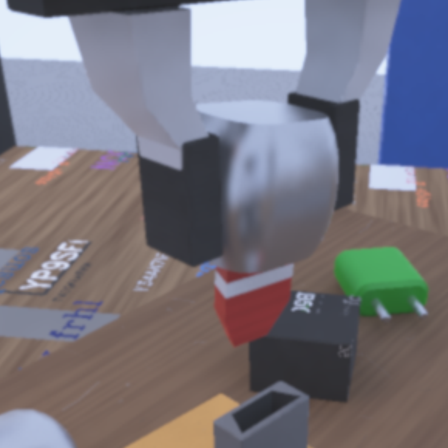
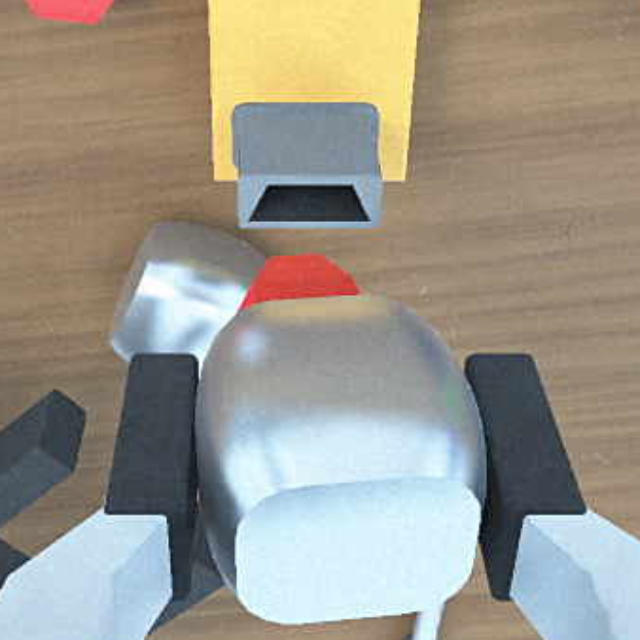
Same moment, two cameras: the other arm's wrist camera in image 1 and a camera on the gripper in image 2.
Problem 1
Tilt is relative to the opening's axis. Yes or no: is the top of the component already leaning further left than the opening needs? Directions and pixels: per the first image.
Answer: no
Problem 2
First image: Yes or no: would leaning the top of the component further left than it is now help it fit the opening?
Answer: yes
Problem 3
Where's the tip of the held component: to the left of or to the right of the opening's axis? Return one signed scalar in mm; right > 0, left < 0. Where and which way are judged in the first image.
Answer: -4.5
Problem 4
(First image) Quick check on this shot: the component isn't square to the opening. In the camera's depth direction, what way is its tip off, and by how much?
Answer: Toward the camera, 4°
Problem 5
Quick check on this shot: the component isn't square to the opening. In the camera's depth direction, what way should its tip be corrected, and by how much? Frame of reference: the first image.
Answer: Away from the camera, 4°
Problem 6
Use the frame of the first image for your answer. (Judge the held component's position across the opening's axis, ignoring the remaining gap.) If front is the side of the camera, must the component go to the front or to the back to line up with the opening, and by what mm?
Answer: To the back, 0.7 mm.
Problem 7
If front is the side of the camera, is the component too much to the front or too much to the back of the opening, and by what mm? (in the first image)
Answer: Too much to the front, 0.7 mm.
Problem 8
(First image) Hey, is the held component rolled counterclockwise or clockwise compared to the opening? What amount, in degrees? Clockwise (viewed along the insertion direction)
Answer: 0 degrees
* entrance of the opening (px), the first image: x=262, y=408
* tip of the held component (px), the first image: x=245, y=338
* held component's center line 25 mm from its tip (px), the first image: x=251, y=251
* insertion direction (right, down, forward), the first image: [-0.02, 0.85, 0.52]
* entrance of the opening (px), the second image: x=309, y=203
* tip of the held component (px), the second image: x=294, y=265
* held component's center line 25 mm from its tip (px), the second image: x=315, y=361
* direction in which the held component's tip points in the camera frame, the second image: [-0.10, -0.49, 0.86]
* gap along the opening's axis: 24.4 mm
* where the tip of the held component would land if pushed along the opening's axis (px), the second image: x=290, y=191
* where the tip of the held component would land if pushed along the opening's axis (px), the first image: x=246, y=409
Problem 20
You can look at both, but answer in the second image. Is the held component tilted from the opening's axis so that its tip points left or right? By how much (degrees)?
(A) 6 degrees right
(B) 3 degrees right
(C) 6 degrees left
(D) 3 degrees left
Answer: C
